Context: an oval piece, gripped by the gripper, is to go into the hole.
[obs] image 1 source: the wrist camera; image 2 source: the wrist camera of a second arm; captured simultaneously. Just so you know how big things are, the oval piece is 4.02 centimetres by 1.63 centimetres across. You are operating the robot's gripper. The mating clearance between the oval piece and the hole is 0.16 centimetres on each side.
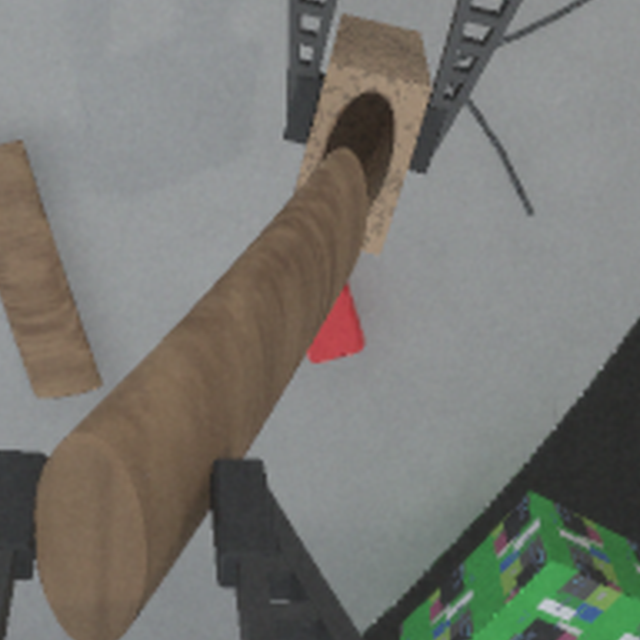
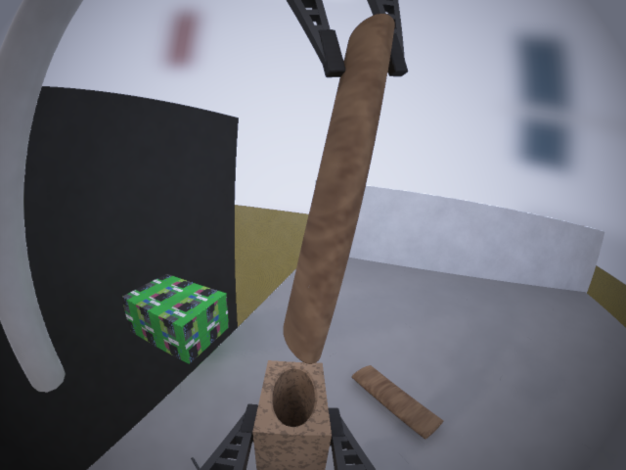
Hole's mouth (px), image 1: [356, 162]
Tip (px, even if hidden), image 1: [337, 218]
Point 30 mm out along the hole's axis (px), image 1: [352, 201]
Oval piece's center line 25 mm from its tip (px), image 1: [314, 252]
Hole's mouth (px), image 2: [293, 392]
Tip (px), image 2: [300, 339]
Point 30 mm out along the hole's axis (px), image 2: [296, 338]
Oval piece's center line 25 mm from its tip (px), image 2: [313, 288]
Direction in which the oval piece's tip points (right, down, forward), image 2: [-0.22, 0.97, 0.11]
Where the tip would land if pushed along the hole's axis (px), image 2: [298, 383]
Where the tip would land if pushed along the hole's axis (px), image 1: [342, 184]
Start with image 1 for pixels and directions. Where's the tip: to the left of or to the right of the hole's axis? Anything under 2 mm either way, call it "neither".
Left
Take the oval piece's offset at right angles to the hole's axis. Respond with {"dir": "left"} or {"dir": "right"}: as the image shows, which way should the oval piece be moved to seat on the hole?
{"dir": "right"}
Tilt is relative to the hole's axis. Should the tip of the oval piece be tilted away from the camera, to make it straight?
No
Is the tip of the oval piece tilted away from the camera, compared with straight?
Yes
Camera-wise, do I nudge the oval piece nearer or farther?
nearer
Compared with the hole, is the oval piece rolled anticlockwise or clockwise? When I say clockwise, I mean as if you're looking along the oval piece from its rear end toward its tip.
Anticlockwise
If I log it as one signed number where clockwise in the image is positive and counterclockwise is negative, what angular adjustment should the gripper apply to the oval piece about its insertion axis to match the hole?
10.3°
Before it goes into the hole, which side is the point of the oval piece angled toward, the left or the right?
It's angled toward the right.
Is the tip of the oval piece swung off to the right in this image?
Yes.
